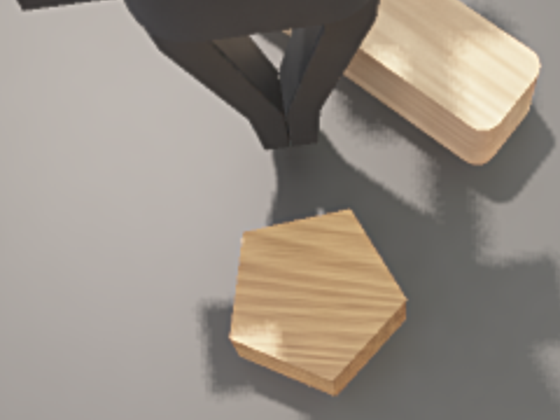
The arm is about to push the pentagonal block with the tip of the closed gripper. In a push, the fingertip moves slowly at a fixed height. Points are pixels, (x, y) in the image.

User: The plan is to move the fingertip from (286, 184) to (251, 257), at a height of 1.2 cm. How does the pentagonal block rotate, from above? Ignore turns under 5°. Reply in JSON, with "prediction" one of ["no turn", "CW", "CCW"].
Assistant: {"prediction": "CCW"}
